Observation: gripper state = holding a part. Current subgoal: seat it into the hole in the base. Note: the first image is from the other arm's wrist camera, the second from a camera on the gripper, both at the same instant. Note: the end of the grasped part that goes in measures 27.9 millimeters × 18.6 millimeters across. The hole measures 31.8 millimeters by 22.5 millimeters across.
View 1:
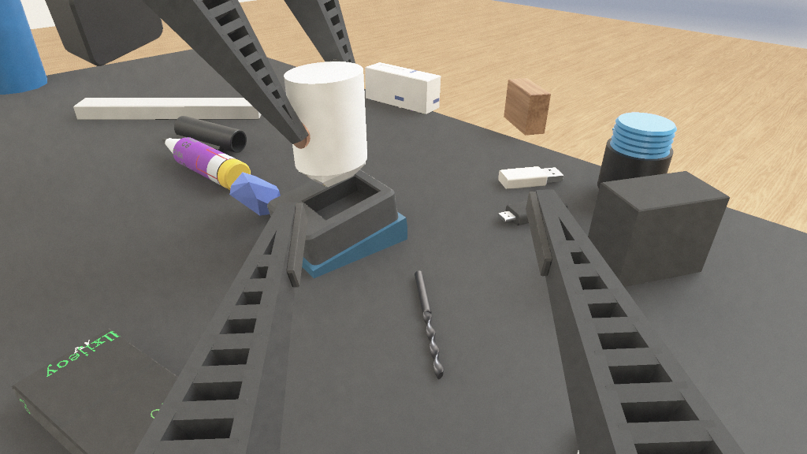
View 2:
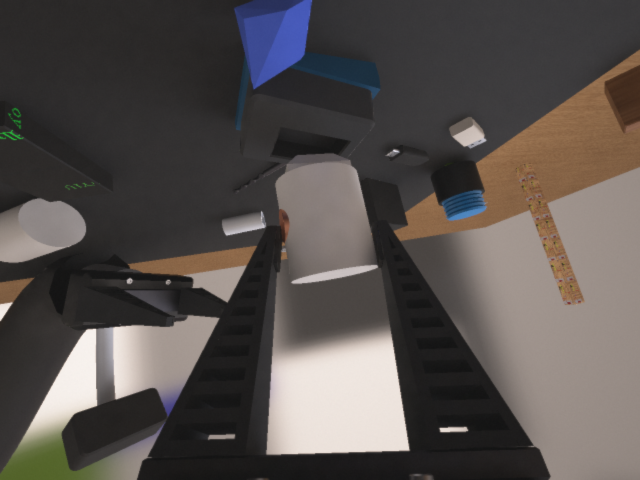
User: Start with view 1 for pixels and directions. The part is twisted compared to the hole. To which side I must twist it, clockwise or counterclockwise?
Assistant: Clockwise
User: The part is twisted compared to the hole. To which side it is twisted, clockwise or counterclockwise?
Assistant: Counterclockwise
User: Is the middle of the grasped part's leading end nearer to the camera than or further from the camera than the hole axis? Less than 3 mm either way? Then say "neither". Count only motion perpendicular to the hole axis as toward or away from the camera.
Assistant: Further
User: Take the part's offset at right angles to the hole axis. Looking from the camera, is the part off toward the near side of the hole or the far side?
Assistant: Far side
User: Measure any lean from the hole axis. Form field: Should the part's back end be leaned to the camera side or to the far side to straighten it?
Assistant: The back end should be leaned 4° to the camera side.
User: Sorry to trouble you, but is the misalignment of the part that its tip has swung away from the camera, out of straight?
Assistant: No
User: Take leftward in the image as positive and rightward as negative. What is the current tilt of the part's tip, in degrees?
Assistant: 8°
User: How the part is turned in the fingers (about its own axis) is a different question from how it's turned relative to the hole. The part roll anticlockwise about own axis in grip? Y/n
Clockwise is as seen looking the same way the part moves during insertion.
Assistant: No
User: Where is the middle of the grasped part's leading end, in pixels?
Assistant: (333,178)
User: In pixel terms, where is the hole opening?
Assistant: (340,195)
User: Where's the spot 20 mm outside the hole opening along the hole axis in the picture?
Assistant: (333,162)
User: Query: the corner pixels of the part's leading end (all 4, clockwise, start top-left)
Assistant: (313,180), (338,169), (352,176), (327,187)
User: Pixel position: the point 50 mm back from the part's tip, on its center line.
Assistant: (324,79)
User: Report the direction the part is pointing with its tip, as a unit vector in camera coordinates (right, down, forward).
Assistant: [0.01, 0.85, 0.53]
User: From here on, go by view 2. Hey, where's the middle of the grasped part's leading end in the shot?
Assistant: (312,160)
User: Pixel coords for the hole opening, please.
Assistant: (308,149)
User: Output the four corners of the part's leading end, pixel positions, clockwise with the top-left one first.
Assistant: (296,155), (332,153), (327,165), (293,167)
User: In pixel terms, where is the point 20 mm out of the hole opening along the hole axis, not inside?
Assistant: (310,187)
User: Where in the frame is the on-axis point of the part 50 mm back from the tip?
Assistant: (334,267)
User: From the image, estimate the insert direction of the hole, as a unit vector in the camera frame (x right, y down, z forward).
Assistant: [-0.04, -0.96, 0.27]
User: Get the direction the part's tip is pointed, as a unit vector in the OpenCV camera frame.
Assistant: [-0.18, -0.96, 0.23]
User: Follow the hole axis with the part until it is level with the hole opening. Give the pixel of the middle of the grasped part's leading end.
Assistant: (312,144)
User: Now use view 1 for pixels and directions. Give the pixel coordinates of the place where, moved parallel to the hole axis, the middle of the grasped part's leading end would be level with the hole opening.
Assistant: (336,192)
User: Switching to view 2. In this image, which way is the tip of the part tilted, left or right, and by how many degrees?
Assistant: Left, 8 degrees
